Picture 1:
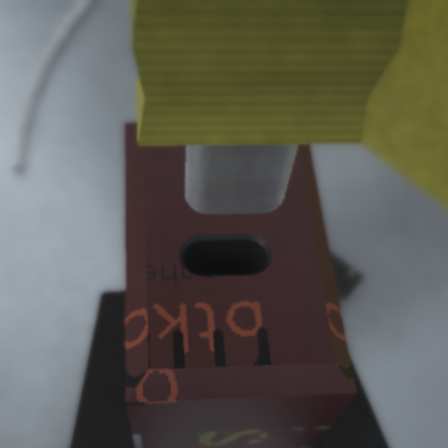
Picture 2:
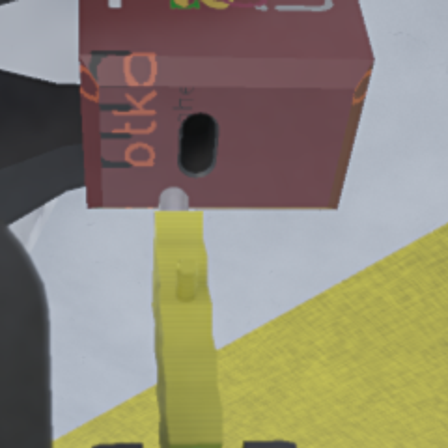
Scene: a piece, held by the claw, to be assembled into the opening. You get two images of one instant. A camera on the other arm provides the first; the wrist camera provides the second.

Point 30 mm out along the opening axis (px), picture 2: (220, 362)
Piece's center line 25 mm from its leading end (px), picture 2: (187, 414)
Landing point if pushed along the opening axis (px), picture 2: (167, 140)
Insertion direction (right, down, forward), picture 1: [-0.04, 0.42, 0.91]
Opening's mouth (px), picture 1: (225, 254)
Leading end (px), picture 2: (172, 213)
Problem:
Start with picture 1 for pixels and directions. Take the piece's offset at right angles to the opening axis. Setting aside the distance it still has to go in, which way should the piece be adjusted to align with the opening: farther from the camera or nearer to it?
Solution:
Farther
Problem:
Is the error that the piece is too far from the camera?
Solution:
No
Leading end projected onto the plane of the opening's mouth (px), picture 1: (220, 288)
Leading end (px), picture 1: (234, 197)
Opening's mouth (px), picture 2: (198, 146)
